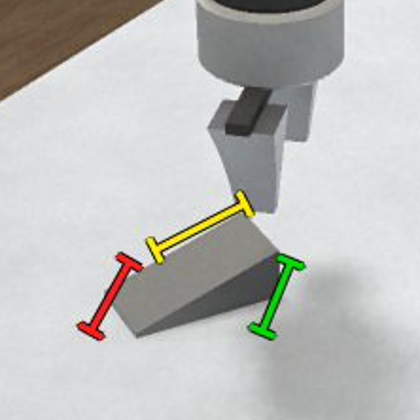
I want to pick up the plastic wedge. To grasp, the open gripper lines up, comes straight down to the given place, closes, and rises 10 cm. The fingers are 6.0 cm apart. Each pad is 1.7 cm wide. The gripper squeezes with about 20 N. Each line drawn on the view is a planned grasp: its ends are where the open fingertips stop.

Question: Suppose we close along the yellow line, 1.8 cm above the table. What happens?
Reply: It slips out as the fingers close.
